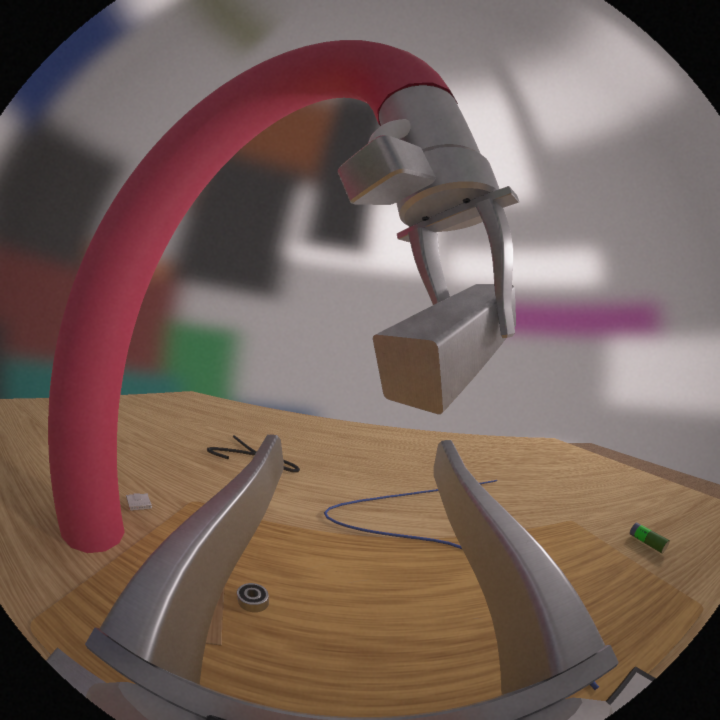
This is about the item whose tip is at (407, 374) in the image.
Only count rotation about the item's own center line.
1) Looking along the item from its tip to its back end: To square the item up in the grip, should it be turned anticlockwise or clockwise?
anticlockwise

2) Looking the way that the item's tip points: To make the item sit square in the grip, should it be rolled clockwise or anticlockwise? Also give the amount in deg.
clockwise, 12.0 deg
